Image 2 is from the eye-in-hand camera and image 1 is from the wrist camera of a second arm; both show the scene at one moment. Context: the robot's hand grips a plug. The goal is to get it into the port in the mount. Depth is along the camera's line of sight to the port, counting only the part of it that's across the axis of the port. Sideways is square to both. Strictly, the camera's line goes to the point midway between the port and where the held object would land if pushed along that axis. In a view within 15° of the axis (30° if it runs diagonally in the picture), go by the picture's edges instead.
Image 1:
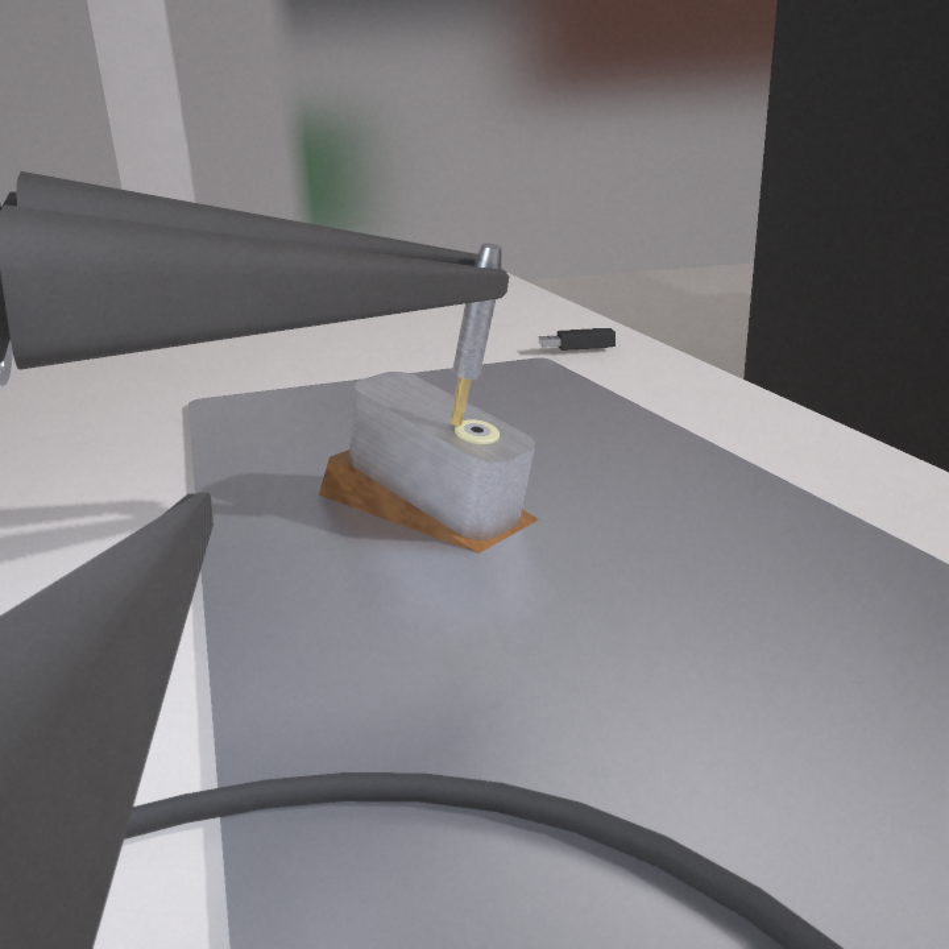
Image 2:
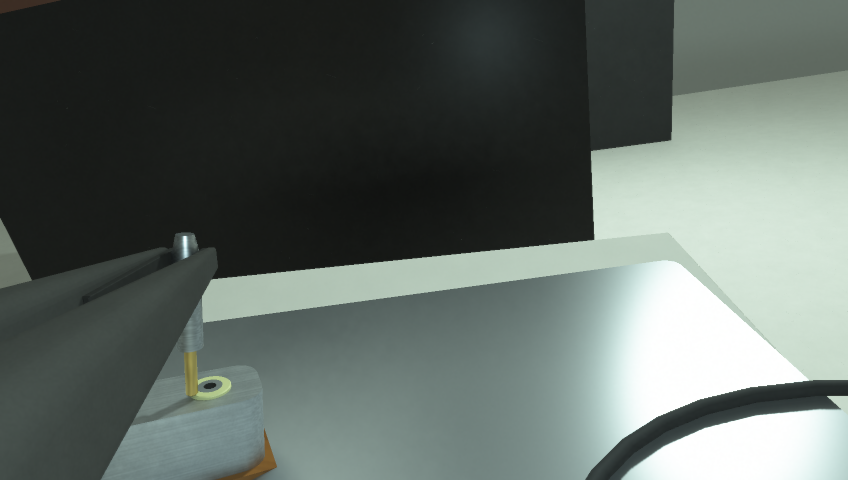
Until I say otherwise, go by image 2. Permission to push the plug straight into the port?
Not yet. Tilt the plug's rear end 2° toward the viewer, pivoting on its tip. Shift the plug 6.0 mm to the right and 3.9 mm away from the viewer. Then guide it straight in.
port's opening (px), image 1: (477, 429)
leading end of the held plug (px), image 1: (455, 424)
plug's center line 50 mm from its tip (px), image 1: (486, 272)
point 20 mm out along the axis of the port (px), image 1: (486, 372)
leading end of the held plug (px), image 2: (192, 394)
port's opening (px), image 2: (209, 385)
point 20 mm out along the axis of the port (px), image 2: (206, 335)
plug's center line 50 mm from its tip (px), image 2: (185, 257)
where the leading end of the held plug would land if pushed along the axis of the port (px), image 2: (192, 394)
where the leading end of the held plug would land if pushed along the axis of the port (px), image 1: (455, 425)
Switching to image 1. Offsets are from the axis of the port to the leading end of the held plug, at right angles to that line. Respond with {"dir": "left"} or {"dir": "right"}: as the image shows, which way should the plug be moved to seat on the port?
{"dir": "right"}
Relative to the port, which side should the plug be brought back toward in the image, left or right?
Right
